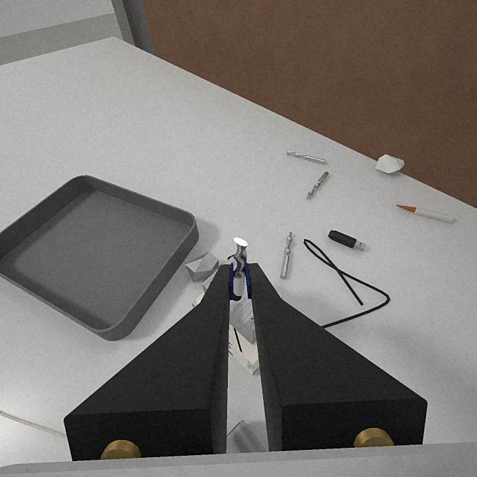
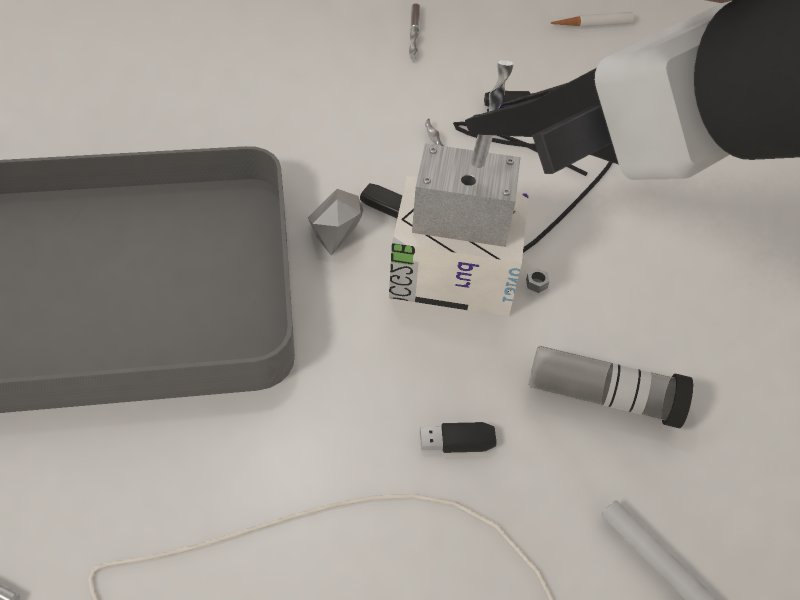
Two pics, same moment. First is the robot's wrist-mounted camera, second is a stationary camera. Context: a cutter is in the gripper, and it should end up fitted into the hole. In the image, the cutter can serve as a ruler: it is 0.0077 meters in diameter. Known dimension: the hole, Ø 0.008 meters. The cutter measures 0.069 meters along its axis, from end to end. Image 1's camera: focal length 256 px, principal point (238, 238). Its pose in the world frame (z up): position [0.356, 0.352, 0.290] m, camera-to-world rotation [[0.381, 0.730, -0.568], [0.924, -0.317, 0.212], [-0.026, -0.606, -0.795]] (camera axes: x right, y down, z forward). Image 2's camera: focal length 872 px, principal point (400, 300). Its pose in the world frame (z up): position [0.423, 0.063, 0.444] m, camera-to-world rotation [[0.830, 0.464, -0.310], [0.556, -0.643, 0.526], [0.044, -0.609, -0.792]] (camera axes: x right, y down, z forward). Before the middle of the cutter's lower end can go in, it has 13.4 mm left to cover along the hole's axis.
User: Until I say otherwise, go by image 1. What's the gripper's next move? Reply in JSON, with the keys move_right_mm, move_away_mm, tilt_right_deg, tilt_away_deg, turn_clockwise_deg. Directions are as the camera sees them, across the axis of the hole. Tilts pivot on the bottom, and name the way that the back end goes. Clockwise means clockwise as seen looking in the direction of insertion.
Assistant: {"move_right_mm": -2.1, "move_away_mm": 2.7, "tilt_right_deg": -2, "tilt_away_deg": 5, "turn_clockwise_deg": 0}
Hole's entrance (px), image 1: (236, 296)
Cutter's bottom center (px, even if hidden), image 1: (239, 291)
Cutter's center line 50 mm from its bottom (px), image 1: (240, 259)
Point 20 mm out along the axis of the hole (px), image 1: (235, 284)
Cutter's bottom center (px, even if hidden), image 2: (477, 163)
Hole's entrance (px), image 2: (468, 180)
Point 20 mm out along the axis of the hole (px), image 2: (472, 153)
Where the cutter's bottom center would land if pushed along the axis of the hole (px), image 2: (474, 181)
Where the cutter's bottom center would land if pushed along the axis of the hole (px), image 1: (239, 299)
